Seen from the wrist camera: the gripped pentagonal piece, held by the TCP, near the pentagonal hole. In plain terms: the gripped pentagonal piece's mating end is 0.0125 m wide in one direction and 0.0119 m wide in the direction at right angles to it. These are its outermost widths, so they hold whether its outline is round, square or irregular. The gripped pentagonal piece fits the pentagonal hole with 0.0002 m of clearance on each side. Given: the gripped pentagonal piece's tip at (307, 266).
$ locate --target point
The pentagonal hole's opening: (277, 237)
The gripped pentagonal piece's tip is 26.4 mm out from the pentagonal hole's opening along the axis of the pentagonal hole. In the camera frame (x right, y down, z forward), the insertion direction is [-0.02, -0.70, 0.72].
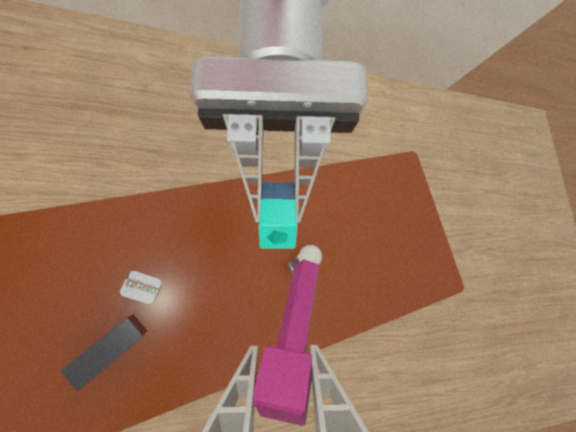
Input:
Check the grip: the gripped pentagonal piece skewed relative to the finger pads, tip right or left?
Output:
right

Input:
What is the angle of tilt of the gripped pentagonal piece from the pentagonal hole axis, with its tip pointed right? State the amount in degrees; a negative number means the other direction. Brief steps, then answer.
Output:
Tip at (307, 266)
50 mm back along its center line: (287, 371)
If it were straight, that would be at (315, 374)
The difference has a component of 28.2 px left
At about 2.56 px/mm, that's 28.2 / 2.56 = 11.0 mm
Its rear end leans asin(11.0 / 50) = 13° that way, so its tip points right
Answer: 13

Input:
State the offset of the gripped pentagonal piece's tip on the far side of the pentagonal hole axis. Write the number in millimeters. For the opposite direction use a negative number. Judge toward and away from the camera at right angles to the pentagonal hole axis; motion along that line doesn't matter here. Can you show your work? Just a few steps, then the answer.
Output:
Tip at (307, 266), pentagonal hole at (277, 237)
Gap along the axis ≈ 26.4 mm
Pushed straight in, it lands at (304, 227)
Its miss has a component of 8.8 px closer to the camera
Scale that way ≈ 1.14 px/mm
Offset = 8.8 / 1.14 = 7.7 mm
Answer: -7.7

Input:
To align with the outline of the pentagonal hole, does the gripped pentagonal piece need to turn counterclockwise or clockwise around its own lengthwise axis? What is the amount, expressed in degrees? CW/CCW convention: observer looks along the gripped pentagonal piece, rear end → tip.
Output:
6° clockwise

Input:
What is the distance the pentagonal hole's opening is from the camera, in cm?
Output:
18.1 cm

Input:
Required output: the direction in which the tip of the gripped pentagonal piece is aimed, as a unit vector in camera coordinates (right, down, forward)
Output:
[0.20, -0.68, 0.70]

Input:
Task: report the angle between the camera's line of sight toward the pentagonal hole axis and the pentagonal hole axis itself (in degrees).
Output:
50
